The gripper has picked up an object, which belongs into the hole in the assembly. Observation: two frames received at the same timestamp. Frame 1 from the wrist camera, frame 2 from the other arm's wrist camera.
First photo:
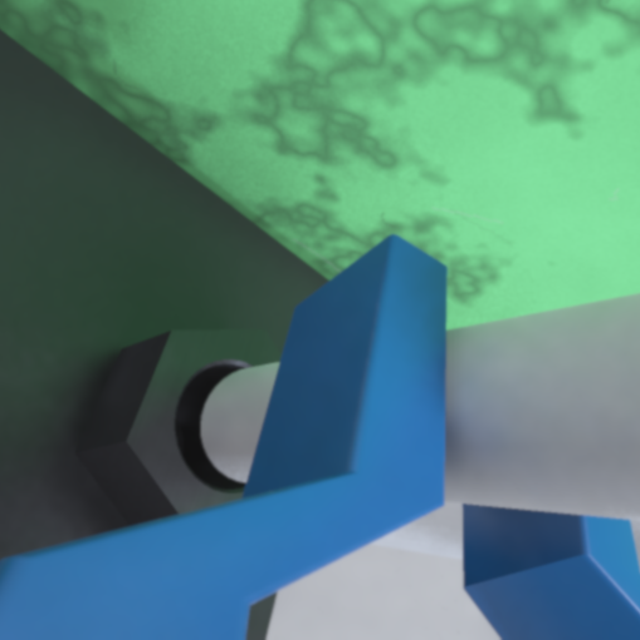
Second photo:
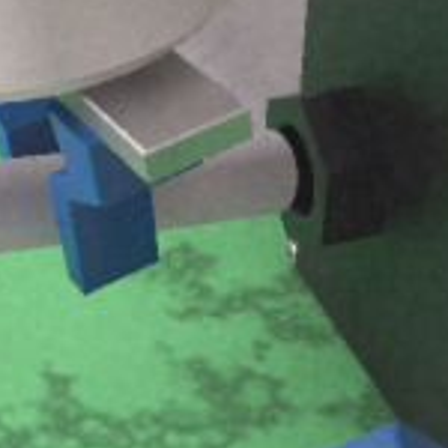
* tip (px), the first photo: (257, 424)
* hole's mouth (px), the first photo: (234, 424)
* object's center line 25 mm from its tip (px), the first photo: (345, 419)
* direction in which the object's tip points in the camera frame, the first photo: [-0.66, 0.16, 0.73]
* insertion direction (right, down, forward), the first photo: [-0.81, 0.24, 0.53]
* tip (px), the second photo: (271, 172)
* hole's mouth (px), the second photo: (293, 171)
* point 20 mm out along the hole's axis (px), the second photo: (202, 189)
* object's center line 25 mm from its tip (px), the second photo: (169, 185)
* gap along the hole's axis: 4.5 mm
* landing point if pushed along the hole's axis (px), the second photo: (291, 168)
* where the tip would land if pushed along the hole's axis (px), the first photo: (239, 428)
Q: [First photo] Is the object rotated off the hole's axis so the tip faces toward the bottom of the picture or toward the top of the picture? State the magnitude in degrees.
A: 4.0° up
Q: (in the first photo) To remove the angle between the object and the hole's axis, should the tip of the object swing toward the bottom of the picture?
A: yes
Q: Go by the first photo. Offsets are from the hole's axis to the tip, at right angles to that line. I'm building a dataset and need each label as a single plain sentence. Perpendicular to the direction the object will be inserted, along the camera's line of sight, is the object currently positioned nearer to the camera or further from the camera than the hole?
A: It is positioned further from the camera.
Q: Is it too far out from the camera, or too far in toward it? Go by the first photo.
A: Too far out from the camera, 0.7 mm.
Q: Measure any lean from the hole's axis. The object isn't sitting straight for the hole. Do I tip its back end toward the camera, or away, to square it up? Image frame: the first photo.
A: Away
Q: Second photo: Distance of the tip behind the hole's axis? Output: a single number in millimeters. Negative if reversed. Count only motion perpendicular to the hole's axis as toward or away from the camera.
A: 0.7
